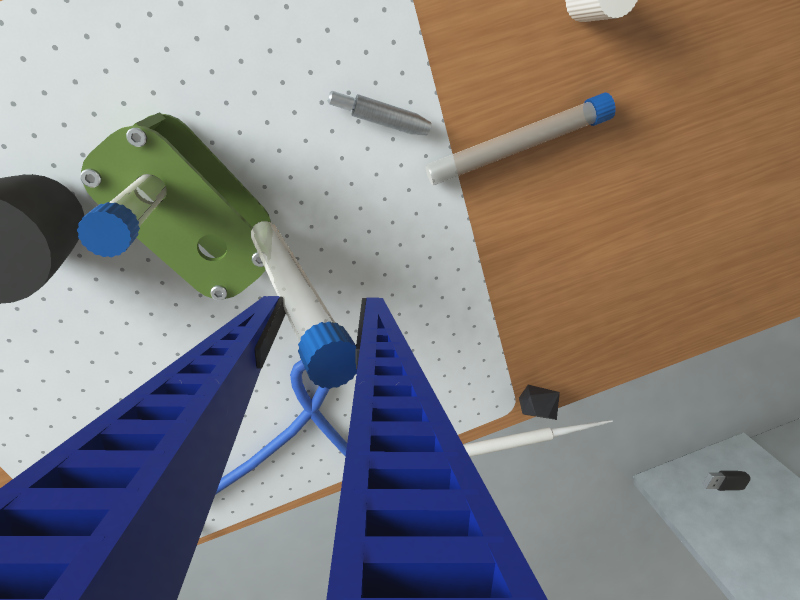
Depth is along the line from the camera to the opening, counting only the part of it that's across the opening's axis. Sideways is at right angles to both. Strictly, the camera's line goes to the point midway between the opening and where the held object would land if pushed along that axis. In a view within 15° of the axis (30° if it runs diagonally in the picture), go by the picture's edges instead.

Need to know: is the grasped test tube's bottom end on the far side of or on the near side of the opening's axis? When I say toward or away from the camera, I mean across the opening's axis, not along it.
near side

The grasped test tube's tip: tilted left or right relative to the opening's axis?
left

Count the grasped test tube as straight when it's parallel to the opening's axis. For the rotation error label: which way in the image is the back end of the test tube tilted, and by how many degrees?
Right, 11°

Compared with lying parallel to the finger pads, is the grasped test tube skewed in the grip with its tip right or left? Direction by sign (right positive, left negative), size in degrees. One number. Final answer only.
-22

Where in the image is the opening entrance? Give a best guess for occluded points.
[212, 247]

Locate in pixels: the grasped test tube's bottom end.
[264, 233]

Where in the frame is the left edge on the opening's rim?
[197, 244]

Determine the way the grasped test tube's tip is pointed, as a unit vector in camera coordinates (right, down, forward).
[-0.39, -0.43, 0.81]

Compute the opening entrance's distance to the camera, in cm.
19.5 cm

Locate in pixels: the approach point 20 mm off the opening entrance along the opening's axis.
[204, 268]

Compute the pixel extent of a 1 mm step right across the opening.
2.9

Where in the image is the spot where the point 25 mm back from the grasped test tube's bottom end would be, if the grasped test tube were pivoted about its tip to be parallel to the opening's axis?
[261, 258]

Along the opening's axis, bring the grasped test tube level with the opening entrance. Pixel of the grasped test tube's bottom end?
[264, 229]
